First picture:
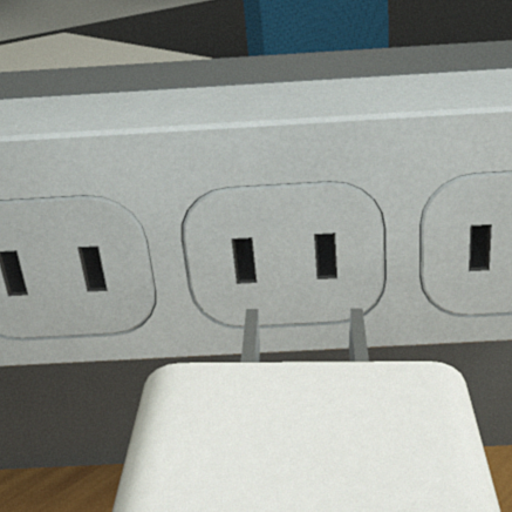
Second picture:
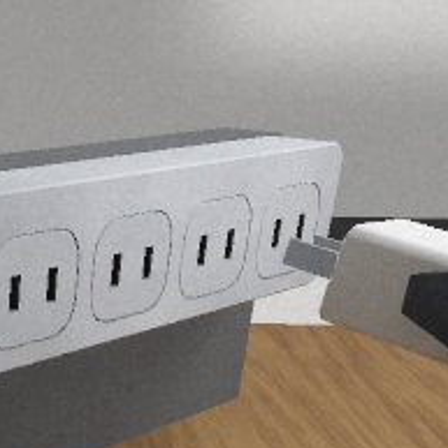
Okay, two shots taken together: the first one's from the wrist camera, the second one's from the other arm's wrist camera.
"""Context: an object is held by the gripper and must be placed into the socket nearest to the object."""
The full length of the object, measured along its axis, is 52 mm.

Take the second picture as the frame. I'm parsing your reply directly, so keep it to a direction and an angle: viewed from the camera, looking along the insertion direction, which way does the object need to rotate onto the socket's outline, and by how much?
counterclockwise 3°

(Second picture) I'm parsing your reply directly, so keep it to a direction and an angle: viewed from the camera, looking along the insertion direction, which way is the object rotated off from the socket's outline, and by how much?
clockwise 3°

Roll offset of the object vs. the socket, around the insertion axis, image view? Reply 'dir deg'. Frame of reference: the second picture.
cw 3

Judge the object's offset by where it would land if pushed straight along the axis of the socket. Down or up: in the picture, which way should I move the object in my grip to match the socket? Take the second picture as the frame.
down

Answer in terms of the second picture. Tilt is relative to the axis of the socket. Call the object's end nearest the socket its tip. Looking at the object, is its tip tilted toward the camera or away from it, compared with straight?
toward

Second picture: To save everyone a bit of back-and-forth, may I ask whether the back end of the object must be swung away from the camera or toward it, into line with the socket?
Toward

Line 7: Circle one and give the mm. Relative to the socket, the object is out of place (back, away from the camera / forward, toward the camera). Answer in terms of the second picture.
Back, away from the camera, 2.6 mm

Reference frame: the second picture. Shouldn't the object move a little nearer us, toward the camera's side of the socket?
Yes

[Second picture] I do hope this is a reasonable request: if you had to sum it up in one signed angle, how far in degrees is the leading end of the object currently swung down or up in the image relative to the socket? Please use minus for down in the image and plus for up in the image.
+7°

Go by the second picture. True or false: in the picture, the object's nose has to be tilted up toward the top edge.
False
